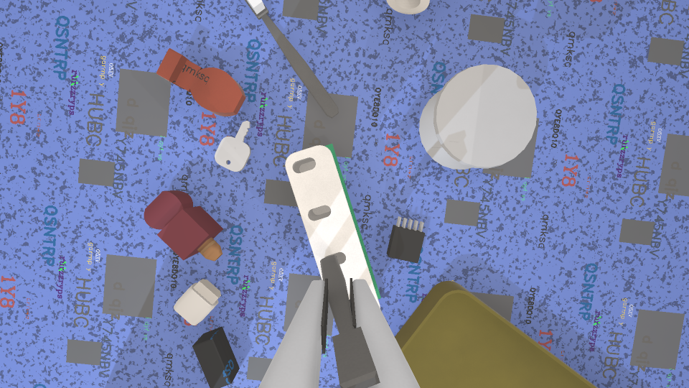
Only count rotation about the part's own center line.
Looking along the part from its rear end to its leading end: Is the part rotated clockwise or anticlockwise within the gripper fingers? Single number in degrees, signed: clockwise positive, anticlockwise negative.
-15
